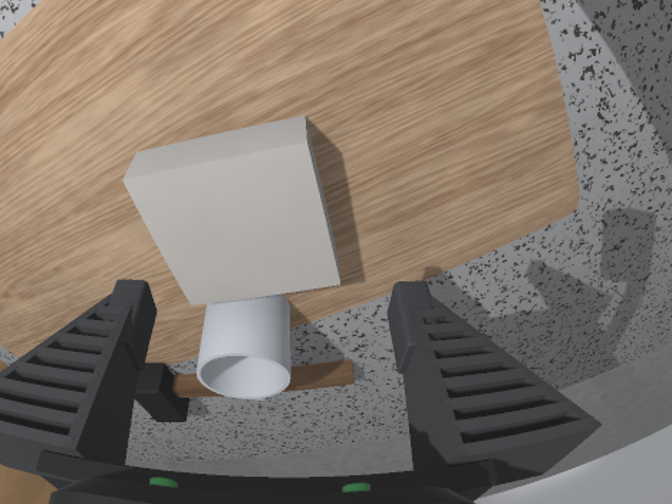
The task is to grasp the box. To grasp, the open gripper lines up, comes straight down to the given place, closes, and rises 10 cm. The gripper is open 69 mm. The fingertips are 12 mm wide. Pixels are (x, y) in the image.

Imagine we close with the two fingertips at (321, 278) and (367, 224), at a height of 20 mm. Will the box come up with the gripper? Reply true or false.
false
